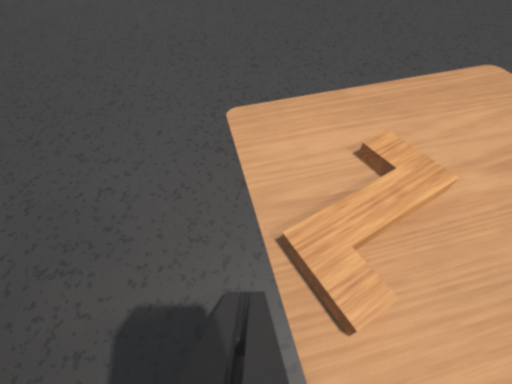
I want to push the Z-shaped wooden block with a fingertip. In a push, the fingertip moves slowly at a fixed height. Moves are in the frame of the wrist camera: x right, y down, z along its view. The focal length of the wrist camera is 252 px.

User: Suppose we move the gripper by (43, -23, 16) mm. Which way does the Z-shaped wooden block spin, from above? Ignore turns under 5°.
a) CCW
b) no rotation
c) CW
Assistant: b
